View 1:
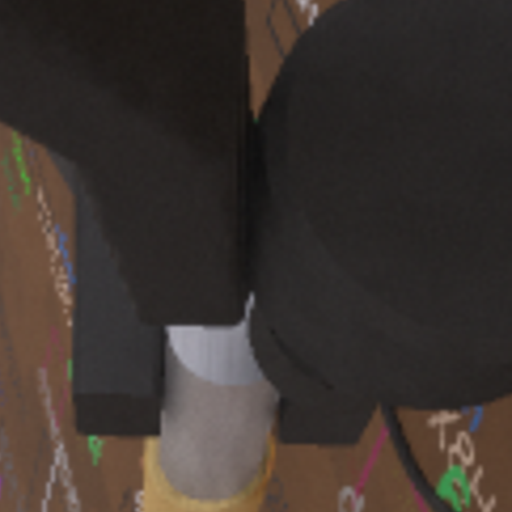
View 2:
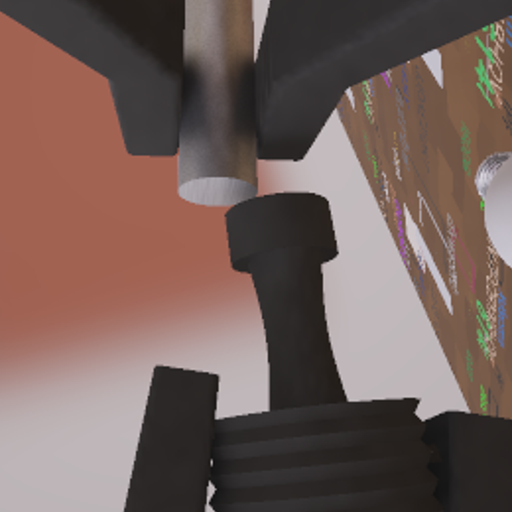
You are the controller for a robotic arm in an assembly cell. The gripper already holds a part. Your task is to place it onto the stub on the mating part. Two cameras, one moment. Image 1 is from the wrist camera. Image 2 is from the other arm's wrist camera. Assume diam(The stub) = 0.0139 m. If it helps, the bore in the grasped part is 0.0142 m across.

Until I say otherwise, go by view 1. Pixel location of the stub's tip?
[233, 323]
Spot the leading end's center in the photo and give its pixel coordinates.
[331, 331]
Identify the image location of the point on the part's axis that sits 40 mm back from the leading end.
[444, 192]
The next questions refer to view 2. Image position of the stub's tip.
[217, 192]
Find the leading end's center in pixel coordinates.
[276, 208]
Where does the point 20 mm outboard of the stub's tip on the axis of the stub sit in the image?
[217, 308]
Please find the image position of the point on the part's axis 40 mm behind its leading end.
[317, 462]
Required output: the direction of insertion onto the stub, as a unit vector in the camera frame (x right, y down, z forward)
[0.03, -0.88, 0.48]
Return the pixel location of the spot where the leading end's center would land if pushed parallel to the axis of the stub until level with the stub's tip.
[276, 196]
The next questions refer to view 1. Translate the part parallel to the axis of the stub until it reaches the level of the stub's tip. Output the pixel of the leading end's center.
[329, 338]
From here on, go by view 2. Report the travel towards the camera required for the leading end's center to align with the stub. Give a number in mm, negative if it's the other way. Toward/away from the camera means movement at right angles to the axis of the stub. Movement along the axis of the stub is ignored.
2.3
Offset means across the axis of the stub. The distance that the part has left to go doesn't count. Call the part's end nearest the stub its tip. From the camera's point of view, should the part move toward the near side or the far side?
Toward the near side.
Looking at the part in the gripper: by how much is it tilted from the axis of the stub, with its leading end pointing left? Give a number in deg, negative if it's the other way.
7
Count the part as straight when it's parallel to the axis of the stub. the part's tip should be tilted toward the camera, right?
no
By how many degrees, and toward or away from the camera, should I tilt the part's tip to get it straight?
3 degrees, away from the camera.
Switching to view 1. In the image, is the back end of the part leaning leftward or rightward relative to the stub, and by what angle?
Rightward, 7°
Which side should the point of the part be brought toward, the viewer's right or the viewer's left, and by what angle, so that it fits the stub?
The viewer's right, 7°
